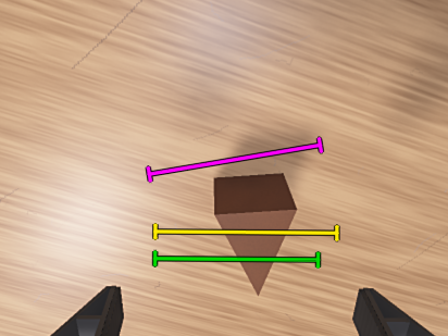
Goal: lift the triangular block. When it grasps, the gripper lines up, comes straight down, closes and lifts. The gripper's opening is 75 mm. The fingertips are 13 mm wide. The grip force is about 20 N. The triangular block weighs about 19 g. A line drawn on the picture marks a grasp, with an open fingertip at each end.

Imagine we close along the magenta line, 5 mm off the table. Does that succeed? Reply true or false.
false
